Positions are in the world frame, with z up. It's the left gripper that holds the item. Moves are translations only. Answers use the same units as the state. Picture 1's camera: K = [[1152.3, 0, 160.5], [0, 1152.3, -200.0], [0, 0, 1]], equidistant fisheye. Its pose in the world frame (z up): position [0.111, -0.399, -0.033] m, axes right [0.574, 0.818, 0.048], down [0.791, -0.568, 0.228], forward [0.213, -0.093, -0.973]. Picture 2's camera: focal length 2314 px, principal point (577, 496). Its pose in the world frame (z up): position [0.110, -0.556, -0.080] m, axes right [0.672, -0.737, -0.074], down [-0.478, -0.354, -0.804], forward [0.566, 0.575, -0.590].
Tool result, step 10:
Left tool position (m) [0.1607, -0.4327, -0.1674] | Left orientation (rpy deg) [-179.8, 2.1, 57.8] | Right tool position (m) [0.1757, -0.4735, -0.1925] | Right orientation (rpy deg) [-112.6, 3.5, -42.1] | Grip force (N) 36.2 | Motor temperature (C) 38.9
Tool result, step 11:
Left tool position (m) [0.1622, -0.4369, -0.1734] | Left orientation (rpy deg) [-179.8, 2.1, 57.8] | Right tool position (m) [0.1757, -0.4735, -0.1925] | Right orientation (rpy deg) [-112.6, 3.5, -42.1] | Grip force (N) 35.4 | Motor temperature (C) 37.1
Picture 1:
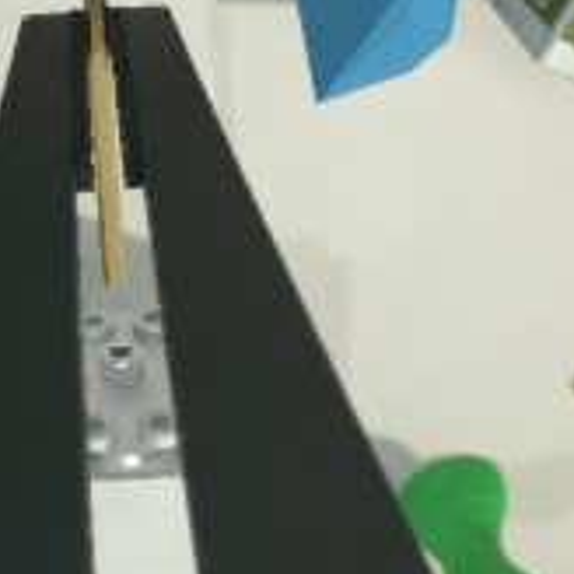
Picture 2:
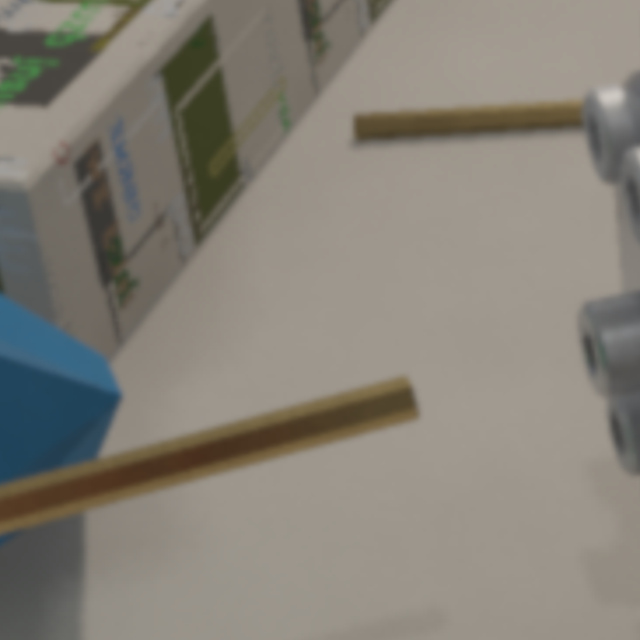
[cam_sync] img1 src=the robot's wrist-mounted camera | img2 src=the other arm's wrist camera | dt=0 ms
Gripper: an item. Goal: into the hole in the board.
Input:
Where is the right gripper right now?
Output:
[0.1757, -0.4735, -0.1925]
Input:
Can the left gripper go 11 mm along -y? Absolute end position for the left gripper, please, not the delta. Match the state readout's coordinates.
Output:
[0.1622, -0.4479, -0.1734]
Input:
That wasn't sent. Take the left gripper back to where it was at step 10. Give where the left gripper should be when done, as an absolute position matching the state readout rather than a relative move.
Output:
[0.1607, -0.4327, -0.1674]
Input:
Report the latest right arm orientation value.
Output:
[-112.6, 3.5, -42.1]
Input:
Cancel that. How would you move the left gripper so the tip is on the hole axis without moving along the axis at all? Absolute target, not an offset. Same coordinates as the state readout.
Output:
[0.1622, -0.4368, -0.1729]
